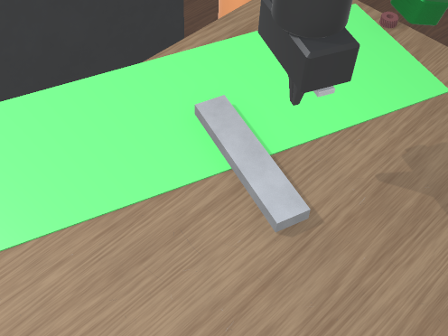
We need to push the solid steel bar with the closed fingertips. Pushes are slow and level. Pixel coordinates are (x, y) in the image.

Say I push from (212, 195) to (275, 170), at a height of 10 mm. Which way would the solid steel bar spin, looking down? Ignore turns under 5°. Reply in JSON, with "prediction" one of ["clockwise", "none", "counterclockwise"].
{"prediction": "counterclockwise"}
